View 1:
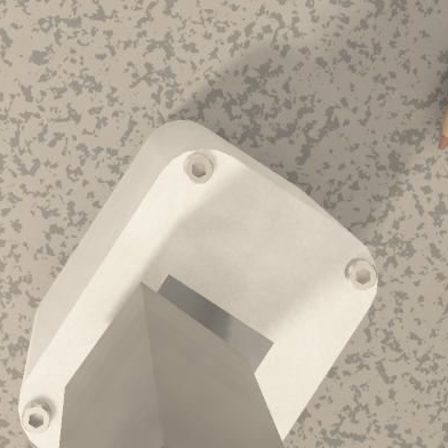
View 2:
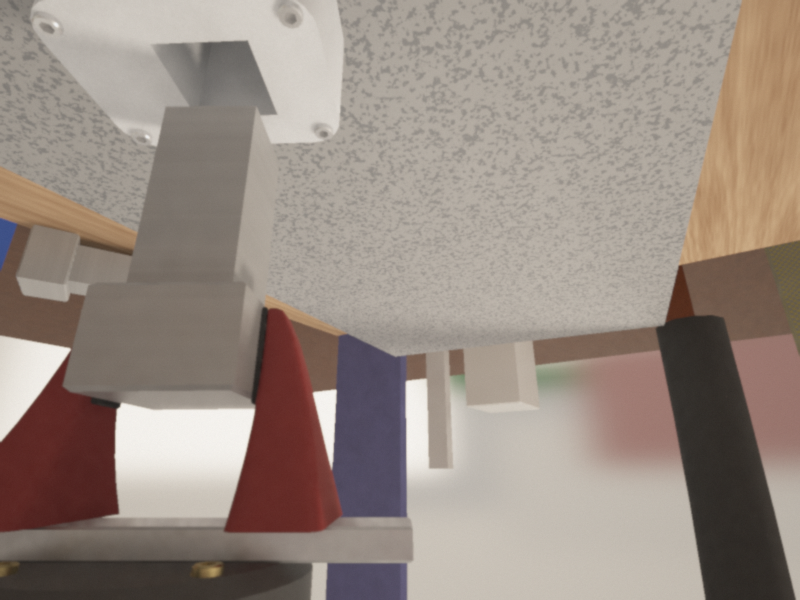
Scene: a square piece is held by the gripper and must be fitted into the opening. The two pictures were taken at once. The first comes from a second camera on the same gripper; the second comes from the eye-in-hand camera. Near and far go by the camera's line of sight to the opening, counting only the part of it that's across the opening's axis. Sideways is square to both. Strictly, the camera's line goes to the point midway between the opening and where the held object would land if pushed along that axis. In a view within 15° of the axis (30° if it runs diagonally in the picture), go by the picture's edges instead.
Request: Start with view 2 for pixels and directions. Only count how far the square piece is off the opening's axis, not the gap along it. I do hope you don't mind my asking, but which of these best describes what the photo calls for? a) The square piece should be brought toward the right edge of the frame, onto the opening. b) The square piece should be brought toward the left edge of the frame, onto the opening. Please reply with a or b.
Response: b

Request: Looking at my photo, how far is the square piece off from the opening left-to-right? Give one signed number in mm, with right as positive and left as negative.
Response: +4 mm

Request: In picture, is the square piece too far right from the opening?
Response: Yes

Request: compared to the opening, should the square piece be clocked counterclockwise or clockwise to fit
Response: counterclockwise

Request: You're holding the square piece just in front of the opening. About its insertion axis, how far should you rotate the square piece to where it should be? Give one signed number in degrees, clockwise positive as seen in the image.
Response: -2°

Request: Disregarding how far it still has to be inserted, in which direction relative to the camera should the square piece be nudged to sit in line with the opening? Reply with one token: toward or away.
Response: toward
